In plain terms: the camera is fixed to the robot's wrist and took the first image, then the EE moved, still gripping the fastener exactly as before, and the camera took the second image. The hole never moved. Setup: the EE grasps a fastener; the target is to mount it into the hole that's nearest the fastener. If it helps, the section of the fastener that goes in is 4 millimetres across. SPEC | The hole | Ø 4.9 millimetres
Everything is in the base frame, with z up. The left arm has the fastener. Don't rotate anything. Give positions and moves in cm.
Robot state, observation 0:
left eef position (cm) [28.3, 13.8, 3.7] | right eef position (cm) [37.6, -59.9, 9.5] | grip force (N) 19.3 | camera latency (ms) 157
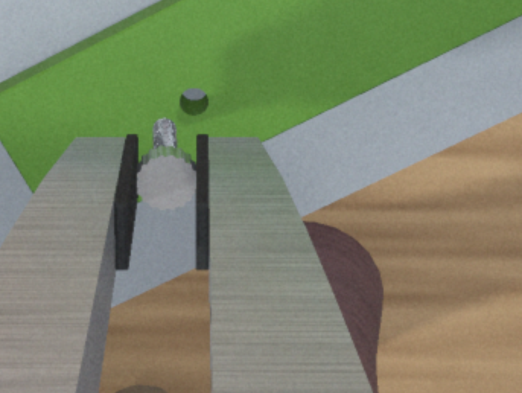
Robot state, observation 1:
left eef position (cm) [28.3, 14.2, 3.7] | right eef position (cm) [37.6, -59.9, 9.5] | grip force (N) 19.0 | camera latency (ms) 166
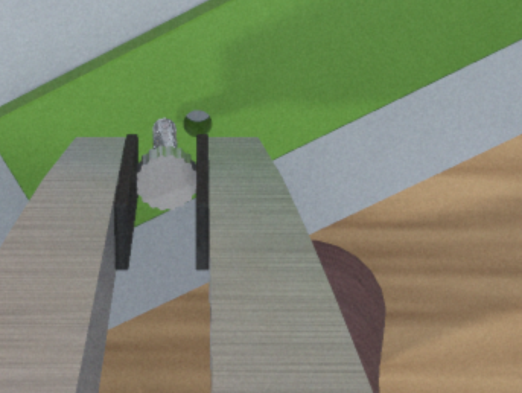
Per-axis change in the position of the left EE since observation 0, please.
[0.0, 0.4, 0.0]
